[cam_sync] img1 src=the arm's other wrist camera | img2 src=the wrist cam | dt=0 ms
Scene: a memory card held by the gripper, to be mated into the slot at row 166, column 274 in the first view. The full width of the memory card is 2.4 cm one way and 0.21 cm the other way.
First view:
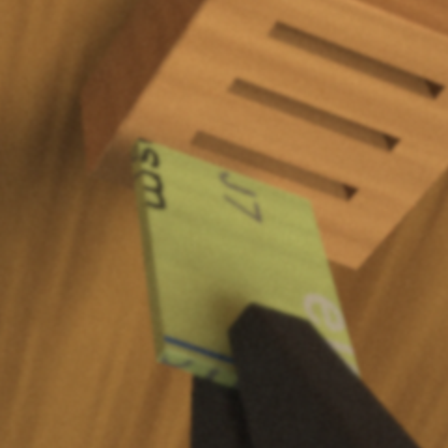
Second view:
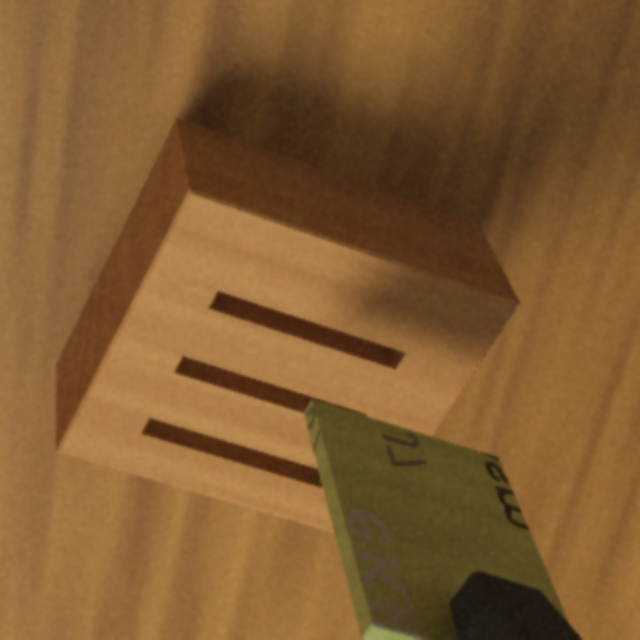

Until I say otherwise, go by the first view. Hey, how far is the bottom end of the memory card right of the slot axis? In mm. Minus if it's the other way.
-6.8
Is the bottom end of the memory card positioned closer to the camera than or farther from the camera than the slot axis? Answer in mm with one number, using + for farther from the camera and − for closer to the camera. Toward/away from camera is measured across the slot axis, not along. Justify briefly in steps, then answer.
The first view: leading end at (220, 173), slot at (274, 166)
The second view: leading end at (401, 434), slot at (308, 331)
Let g be the gap along the axis, d the offset away from the first view's camera, and s the offset to the right in the first view
s ≈ -6.8 mm
In the first view it looks -0.5 mm out along the axis: 0.7 g + 0.71 d + 0.02 s = -0.5
In the second view it looks 13.7 mm out along the axis: 0.61 g - 0.79 d + 0.02 s = 13.7
Solving: g = 9.7 mm, d = -10.0 mm
So: -10.0
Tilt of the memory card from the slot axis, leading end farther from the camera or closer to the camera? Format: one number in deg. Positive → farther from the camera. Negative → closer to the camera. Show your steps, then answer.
If it were straight, the memory card would be seen about 44° from end-on
It's seen about 44° from end-on
Its rear end leans 44 - 44 = 0°
So: 0
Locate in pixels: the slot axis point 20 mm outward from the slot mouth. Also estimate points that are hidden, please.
(305, 282)
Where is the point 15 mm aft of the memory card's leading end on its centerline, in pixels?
(239, 265)
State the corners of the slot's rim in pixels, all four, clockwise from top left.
(198, 129), (359, 188), (348, 201), (188, 143)
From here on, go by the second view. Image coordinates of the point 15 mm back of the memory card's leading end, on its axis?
(435, 530)
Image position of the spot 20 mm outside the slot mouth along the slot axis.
(340, 445)
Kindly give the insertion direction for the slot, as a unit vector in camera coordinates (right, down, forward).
[-0.05, -0.47, 0.88]
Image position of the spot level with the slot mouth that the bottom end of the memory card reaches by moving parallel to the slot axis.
(383, 380)
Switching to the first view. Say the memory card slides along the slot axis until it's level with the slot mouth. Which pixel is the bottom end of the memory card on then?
(209, 121)
